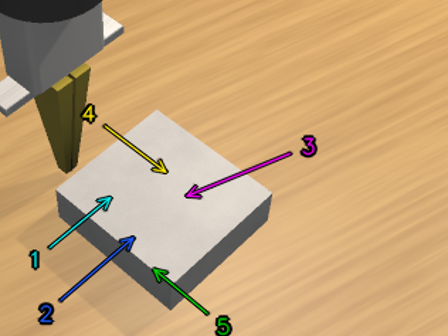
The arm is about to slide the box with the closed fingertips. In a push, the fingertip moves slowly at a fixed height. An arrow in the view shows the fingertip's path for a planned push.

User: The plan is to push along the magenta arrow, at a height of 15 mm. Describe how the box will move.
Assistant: It slides along with almost no turn.
